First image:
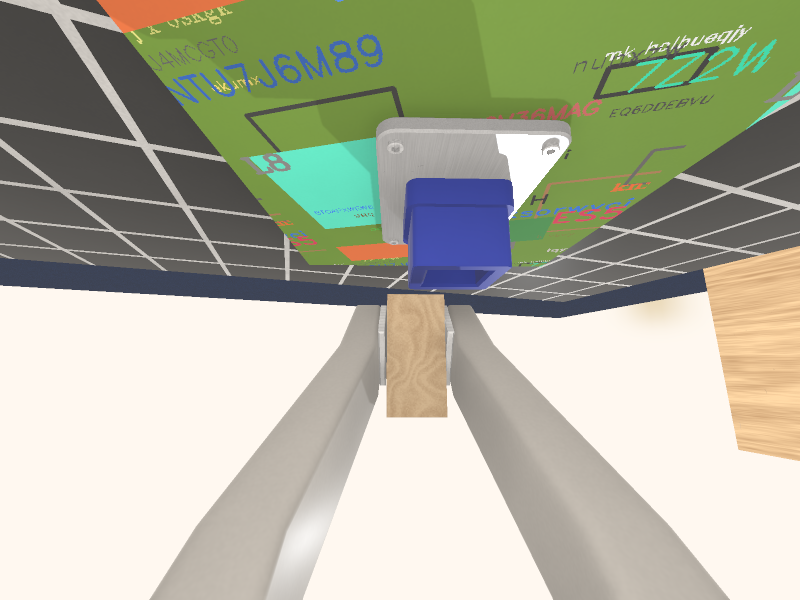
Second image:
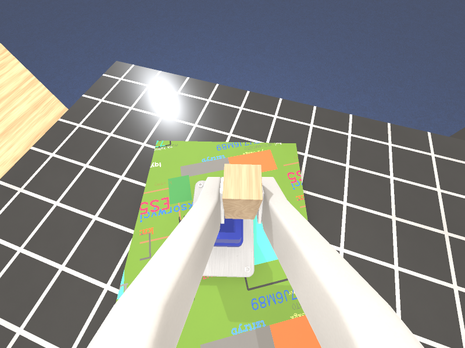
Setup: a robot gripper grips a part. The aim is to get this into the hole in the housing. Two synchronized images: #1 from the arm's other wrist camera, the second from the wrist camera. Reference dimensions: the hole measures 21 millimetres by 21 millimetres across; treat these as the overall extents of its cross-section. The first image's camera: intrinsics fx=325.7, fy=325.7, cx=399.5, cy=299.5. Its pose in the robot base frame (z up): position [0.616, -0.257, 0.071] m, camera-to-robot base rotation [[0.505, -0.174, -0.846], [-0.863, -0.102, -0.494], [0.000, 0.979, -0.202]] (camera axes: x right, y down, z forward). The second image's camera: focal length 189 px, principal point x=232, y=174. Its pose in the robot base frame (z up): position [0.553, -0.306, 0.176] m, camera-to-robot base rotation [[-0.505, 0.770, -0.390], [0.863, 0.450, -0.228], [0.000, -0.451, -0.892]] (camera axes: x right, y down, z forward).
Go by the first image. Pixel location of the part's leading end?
x=413, y=299
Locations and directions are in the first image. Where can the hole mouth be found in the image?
x=454, y=279
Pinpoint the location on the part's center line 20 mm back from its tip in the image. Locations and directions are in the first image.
x=414, y=353
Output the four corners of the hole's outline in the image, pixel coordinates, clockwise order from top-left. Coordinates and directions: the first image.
x=428, y=270, x=491, y=271, x=475, y=286, x=422, y=286
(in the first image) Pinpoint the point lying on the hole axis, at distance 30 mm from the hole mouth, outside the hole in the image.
x=457, y=363
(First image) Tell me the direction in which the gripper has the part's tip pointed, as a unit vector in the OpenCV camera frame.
[0.00, -0.98, 0.20]
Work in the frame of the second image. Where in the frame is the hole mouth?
x=219, y=215
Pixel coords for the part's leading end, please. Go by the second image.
x=239, y=205
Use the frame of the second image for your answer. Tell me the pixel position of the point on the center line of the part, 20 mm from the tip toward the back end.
x=241, y=195
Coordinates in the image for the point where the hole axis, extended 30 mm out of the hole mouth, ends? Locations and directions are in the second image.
x=216, y=202
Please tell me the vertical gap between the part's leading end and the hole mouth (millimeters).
6
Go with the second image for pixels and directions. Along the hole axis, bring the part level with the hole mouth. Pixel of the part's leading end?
x=239, y=207
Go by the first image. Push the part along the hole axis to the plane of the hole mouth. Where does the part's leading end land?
x=413, y=283
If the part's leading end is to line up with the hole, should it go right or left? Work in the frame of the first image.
right
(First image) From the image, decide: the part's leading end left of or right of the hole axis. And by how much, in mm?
15 mm left
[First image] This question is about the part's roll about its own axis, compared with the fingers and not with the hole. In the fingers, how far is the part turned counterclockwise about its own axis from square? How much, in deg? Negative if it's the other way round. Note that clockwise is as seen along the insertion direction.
-2
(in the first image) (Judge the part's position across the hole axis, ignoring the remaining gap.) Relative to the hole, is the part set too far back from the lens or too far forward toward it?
Too far back from the lens, 4 mm.
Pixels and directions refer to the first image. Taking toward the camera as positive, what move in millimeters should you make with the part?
4 mm
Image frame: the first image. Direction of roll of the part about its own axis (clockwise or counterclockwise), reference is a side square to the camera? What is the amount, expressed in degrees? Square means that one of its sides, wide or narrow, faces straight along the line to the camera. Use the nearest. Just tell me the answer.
4° clockwise
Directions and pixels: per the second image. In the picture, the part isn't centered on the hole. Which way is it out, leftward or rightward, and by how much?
Rightward, 15 mm
